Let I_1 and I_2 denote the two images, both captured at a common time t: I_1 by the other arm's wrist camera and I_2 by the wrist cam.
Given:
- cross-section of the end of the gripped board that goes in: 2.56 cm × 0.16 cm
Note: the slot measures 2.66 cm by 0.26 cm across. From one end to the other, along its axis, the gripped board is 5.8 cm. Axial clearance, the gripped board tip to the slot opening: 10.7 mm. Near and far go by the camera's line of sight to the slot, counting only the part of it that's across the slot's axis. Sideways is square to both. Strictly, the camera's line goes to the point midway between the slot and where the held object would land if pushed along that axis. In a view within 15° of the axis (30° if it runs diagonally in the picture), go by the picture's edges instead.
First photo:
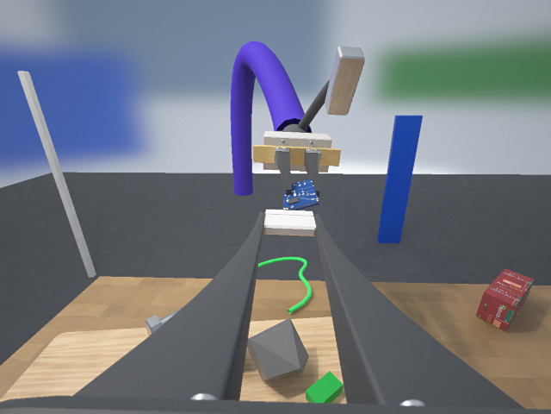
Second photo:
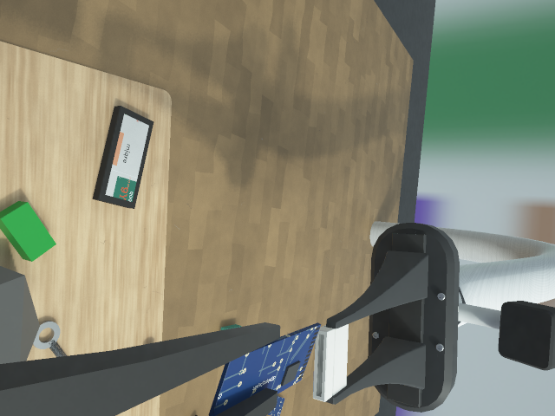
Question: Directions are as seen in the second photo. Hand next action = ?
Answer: Twist the gripped board 18.4° anticlockwise, as seen from its tail end. Shift the gripped board 7 mm toward the bottom of the picture and 5 mm further from the camera. Then guide it straight in.

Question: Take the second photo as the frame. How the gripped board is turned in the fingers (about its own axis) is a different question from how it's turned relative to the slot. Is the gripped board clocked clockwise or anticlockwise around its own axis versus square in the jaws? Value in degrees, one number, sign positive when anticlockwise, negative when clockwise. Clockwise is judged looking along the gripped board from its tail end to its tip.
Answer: -18.4
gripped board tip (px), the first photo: (301, 208)
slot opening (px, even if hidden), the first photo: (289, 214)
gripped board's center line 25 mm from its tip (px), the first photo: (299, 196)
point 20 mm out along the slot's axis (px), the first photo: (288, 203)
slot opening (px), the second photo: (319, 365)
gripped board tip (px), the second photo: (309, 351)
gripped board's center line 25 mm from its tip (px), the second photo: (277, 367)
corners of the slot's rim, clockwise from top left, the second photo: (318, 333), (323, 334), (321, 397), (316, 395)
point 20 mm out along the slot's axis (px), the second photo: (296, 378)
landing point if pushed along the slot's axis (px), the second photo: (321, 345)
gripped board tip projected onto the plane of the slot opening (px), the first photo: (302, 214)
